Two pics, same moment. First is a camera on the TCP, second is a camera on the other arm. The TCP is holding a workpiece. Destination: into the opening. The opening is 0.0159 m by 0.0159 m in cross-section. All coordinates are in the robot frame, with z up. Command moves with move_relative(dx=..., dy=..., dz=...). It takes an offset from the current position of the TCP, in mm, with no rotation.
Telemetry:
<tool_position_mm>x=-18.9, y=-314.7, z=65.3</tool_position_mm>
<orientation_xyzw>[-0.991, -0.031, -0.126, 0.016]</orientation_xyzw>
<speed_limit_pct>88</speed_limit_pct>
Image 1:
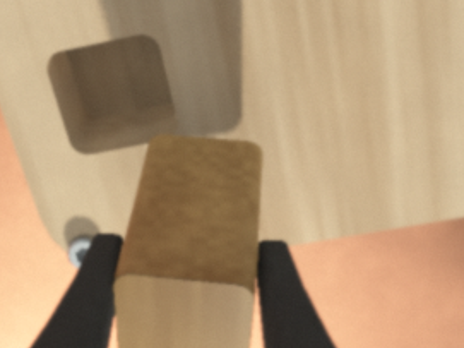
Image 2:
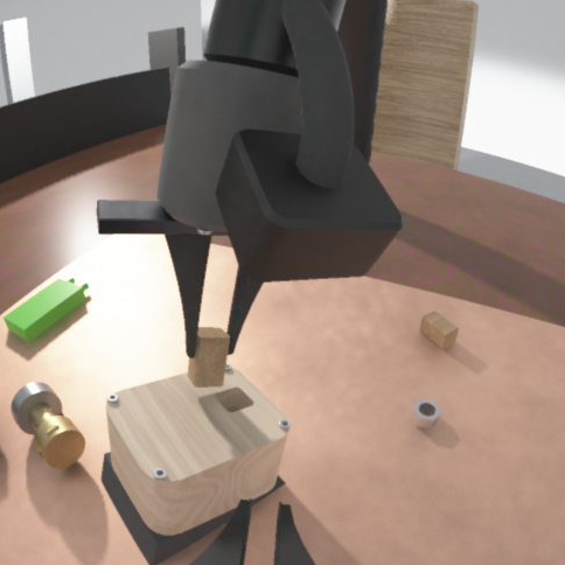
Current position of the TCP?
x=-18.9, y=-314.7, z=65.3
